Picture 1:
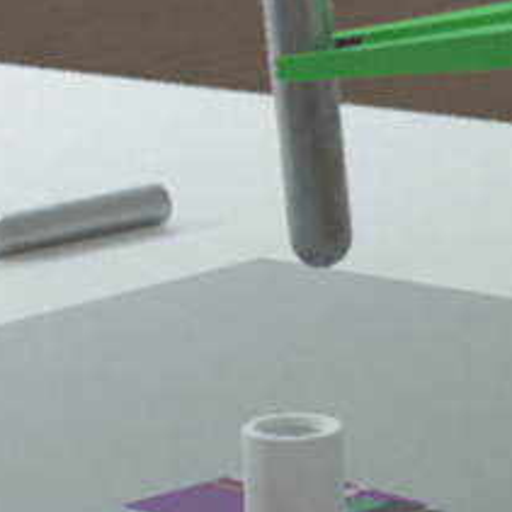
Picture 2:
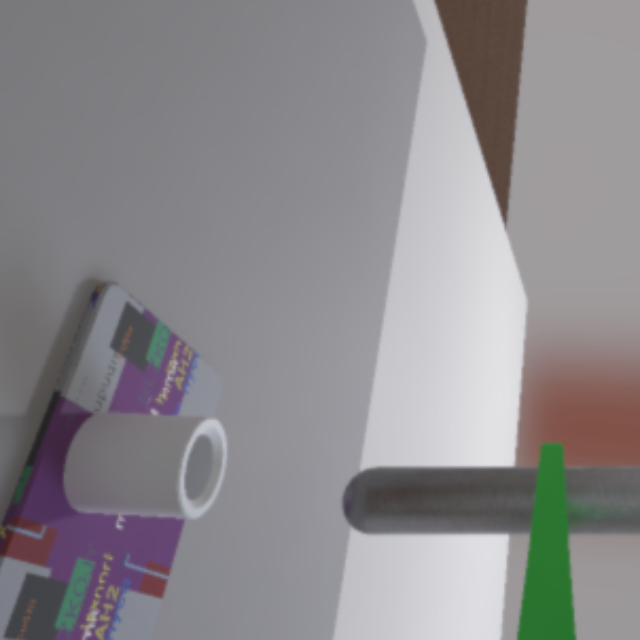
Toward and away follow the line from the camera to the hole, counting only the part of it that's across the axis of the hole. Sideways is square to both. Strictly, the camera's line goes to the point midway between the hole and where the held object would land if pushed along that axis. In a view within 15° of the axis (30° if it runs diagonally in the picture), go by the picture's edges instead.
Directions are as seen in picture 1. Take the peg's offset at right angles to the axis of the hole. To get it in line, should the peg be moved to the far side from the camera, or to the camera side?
To the camera side, 1.1 mm.

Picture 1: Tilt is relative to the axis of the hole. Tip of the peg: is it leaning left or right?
Right.

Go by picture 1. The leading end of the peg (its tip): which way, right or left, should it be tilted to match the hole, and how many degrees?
Left, 4°

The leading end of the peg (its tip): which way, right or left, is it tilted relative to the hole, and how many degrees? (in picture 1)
Right, 4°

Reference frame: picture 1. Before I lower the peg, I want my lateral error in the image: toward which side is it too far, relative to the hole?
The right.

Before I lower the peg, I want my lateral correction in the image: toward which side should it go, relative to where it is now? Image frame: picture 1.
The left.
